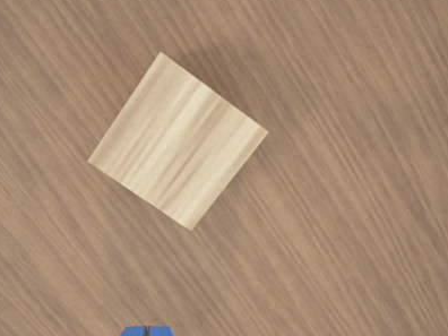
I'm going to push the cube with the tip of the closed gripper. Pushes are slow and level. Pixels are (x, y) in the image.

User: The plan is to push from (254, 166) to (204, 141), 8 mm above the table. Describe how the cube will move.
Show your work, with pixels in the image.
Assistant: In the image, it goes mostly left.
The center of mass is at (177, 136). Projected to the push's height, it's at (178, 130).
The push's line passes through the center of mass.
Pushing left, through the center of mass, slides it with almost no turn.
Answer: It slides along with almost no turn.
